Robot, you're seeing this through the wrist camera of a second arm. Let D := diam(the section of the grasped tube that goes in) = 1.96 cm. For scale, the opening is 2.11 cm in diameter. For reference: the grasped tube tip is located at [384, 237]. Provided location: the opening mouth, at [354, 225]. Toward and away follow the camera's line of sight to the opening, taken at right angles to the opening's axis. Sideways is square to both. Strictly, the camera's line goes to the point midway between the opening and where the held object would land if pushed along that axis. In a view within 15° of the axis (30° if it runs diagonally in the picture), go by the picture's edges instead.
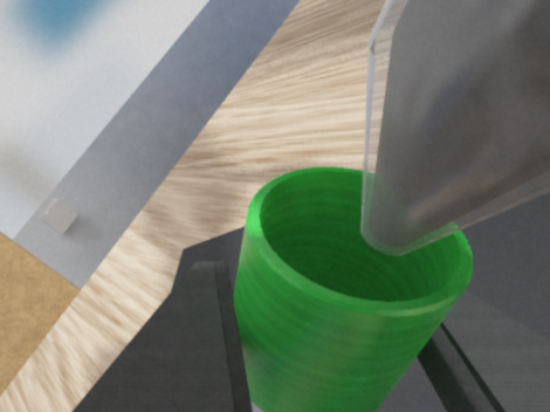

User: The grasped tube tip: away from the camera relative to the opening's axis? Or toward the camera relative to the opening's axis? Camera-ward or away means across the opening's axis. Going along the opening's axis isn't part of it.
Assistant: Toward
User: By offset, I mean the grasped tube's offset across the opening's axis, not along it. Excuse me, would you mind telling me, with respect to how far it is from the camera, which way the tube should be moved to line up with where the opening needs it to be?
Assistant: Farther from the camera
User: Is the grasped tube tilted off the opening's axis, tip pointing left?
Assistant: Yes
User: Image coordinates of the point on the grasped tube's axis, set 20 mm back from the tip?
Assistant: [523, 44]
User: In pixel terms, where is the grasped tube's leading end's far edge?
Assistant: [389, 224]
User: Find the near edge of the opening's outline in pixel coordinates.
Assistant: [325, 287]
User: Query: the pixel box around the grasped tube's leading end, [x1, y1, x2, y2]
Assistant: [361, 220, 408, 255]
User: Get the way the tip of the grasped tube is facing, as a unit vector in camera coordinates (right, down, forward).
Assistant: [-0.13, 0.70, 0.70]
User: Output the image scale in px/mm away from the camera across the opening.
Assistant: 5.6
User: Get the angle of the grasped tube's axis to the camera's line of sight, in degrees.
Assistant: 54°
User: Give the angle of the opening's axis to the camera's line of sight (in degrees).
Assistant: 52°
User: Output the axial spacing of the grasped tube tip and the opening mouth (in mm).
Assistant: 1.7 mm
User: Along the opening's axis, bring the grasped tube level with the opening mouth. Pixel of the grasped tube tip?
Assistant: [379, 249]
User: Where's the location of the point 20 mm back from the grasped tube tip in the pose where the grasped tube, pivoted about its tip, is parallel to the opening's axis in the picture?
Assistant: [479, 36]
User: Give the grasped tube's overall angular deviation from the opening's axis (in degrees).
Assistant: 8°
